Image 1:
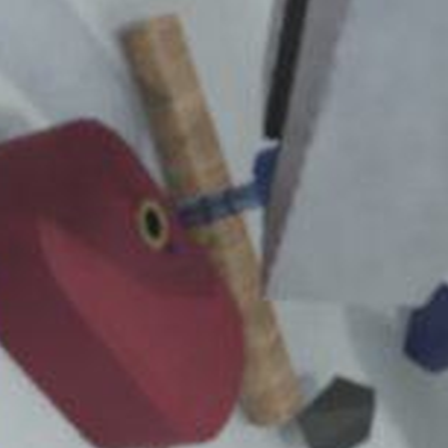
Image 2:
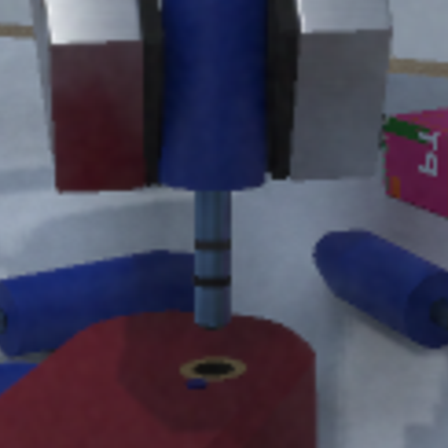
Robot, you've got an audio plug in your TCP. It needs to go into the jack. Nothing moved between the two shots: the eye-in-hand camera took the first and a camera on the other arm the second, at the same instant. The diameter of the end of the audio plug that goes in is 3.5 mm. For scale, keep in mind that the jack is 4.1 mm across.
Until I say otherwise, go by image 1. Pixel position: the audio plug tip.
[181, 217]

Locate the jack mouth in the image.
[152, 224]

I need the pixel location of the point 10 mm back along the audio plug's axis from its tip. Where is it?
[246, 196]

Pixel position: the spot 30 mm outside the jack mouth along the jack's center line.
[365, 177]

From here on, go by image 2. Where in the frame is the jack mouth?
[213, 369]

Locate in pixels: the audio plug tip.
[212, 326]

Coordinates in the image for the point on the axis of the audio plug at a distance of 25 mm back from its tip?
[213, 66]

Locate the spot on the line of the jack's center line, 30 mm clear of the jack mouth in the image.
[201, 61]

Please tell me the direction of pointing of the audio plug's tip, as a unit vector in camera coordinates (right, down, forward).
[-0.02, 0.99, 0.14]

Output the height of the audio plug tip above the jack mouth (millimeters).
4 mm

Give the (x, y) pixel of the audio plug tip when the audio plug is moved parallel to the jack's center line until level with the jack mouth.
[213, 369]

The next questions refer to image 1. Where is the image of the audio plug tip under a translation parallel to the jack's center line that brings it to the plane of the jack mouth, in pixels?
[153, 223]

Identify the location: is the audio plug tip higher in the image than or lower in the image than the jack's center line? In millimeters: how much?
0 mm

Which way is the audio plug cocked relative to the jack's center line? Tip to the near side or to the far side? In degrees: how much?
far side, 1.9 deg

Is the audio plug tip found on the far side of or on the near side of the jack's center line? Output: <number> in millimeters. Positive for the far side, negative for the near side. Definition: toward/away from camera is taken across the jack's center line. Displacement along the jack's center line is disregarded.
0
